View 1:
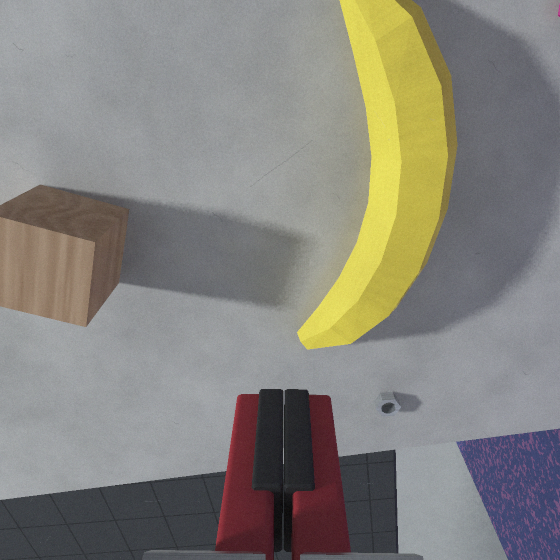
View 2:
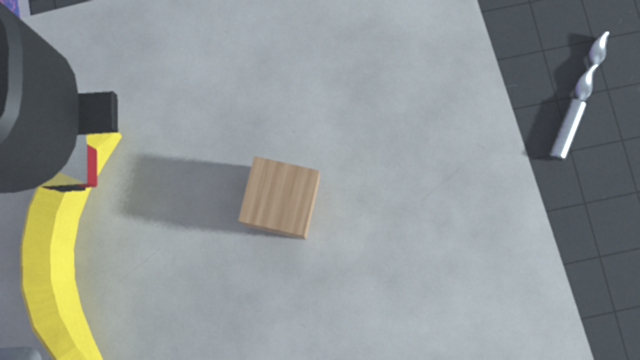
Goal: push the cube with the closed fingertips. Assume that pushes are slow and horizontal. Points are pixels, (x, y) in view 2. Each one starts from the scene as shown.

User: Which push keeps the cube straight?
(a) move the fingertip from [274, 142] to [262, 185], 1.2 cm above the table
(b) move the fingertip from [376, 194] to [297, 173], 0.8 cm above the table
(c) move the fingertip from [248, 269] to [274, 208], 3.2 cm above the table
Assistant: (c)
